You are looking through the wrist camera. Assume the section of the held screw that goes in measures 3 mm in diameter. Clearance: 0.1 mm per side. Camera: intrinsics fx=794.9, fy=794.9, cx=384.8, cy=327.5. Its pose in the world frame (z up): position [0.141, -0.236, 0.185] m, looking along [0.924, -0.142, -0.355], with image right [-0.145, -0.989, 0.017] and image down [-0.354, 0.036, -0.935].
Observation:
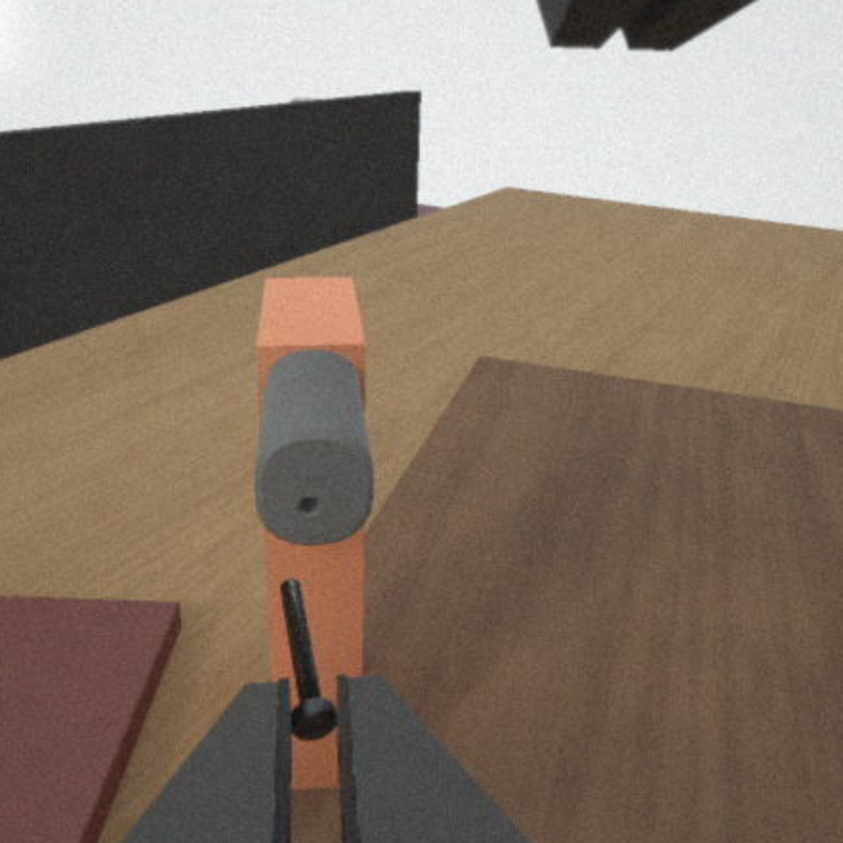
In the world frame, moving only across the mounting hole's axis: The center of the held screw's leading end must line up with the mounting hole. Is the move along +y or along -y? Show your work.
Move right ≈ 3.1 mm, along [-0.05, -1.00, -0.02]
Move farther from the camera ≈ 4.5 mm, along [0.00, 0.02, -1.00]
y: 3.1 × -1.0 + 4.5 × 0.02 = -3.0 mm
Answer: -y
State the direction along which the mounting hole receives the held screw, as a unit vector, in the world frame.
[1.00, -0.05, 0.00]
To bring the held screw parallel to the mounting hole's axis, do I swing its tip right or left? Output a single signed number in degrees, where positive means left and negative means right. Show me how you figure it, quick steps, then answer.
Tip at (289, 584)
20 mm back along its center line: (311, 709)
If it were straight, that would be at (287, 692)
The difference has a component of 24.4 px right
At about 8.18 px/mm, that's 24.4 / 8.18 = 3.0 mm
Its back end leans asin(3.0 / 20) = 9° that way, so its tip points left
Answer: -9
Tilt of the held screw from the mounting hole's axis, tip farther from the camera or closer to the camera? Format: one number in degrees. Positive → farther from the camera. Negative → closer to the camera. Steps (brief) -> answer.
If it were straight, the held screw would be seen about 39° from end-on
It's seen about 49° from end-on
Its back end leans 49 - 39 = 10° farther from the camera, so its tip points closer to the camera
Answer: -10
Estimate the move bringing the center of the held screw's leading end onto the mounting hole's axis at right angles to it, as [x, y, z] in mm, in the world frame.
[-0.1, -3.0, -4.6]
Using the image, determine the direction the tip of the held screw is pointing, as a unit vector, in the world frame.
[0.98, 0.10, 0.17]
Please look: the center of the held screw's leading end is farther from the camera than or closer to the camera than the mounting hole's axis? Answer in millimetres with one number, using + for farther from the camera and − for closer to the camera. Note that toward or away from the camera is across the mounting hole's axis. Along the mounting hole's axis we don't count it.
-4.5
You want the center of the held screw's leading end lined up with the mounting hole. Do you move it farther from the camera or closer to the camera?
farther
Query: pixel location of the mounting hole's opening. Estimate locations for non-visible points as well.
(309, 506)
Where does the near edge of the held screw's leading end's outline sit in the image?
(289, 577)
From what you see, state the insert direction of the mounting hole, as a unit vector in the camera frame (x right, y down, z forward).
[-0.10, -0.36, 0.93]
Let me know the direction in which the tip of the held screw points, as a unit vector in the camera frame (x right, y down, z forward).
[-0.24, -0.50, 0.83]
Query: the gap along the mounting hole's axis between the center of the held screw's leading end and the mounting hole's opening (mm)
26.8 mm
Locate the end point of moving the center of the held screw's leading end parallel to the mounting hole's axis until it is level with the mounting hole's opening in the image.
(291, 485)
